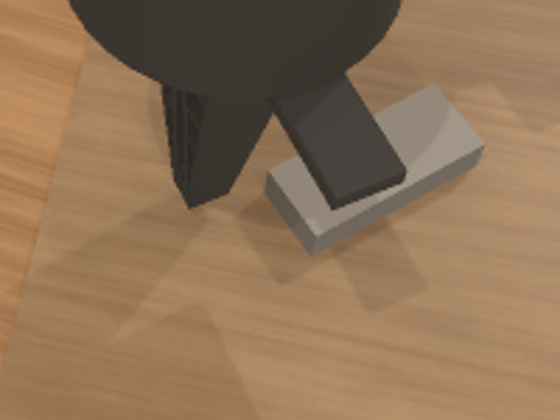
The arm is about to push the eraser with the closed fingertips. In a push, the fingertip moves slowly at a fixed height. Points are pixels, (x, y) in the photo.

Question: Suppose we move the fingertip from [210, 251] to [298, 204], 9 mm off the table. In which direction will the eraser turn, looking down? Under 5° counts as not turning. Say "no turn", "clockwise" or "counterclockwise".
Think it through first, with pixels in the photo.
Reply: In the photo, it goes mostly right.
The center of mass is at [373, 168]. Projected to the push's height, it's at [375, 164].
The push's line passes through the center of mass.
Pushing right, through the center of mass, slides it with almost no turn.
Answer: no turn
